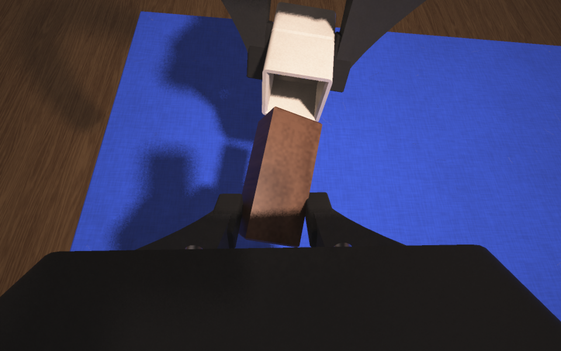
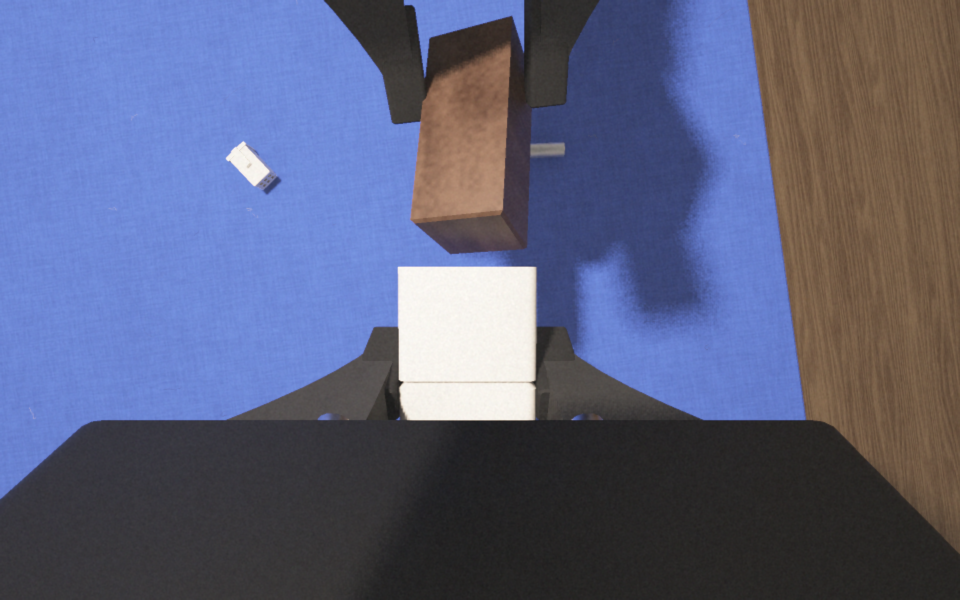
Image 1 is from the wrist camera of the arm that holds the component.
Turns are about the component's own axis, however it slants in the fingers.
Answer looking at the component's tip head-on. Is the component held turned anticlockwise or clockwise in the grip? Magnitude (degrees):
22° anticlockwise
